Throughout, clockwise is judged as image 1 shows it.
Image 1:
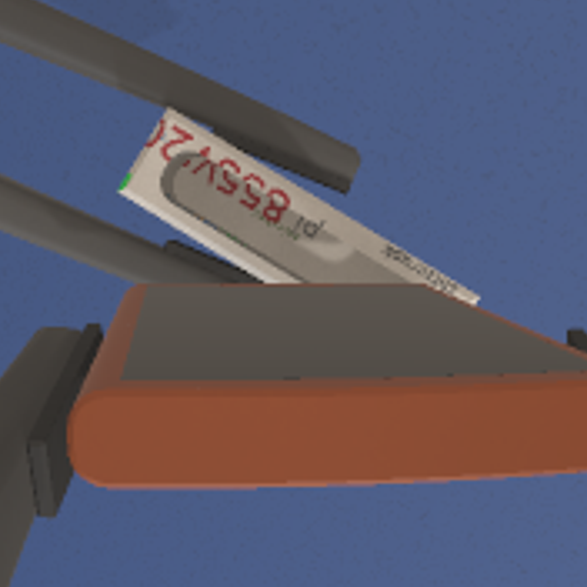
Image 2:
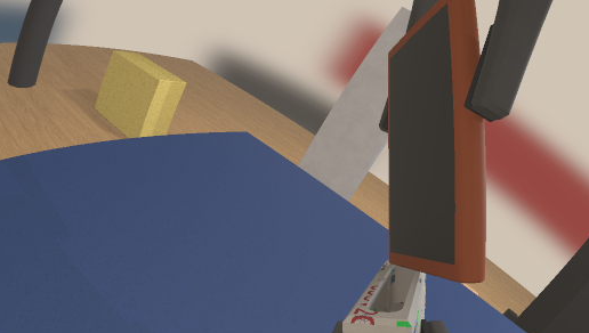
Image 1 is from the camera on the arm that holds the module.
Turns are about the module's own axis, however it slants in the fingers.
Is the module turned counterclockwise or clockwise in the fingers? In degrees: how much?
0°
